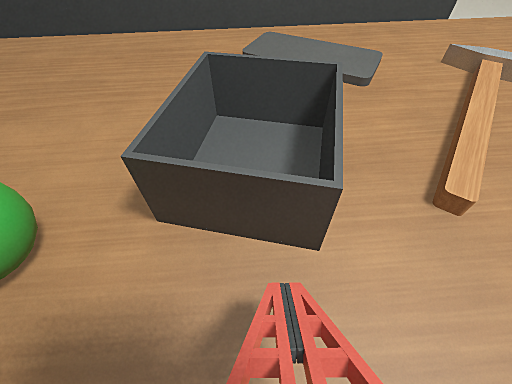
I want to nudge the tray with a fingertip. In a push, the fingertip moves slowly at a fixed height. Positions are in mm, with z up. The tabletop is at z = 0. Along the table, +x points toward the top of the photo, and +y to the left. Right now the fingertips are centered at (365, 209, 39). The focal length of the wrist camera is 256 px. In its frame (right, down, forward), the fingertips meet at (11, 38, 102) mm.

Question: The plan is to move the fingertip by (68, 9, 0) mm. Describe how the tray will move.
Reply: It slides along with almost no turn.

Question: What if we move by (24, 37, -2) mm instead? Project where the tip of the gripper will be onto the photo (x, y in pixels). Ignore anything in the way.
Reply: (201, 237)
